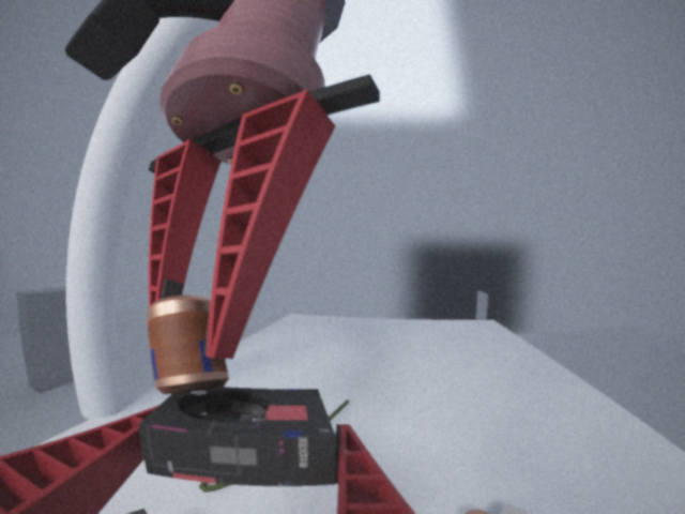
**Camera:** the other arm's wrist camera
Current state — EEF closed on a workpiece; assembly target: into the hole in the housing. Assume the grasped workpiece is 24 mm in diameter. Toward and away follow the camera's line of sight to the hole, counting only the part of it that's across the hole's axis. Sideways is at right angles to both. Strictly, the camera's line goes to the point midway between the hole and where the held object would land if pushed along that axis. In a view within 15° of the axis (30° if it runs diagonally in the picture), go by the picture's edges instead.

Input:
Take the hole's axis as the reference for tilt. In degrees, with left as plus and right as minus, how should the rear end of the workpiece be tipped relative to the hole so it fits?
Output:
-8°
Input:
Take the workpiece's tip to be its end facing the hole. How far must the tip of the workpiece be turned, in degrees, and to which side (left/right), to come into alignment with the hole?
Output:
8 degrees, left
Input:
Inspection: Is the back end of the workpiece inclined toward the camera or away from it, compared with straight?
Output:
The back end is inclined 19° away from the camera.
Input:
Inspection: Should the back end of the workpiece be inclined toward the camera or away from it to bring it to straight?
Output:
The back end should be inclined 19° toward the camera.
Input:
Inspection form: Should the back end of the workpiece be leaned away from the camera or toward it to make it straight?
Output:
The back end should be leaned 19° toward the camera.
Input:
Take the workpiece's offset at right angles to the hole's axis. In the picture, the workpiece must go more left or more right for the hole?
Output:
More right
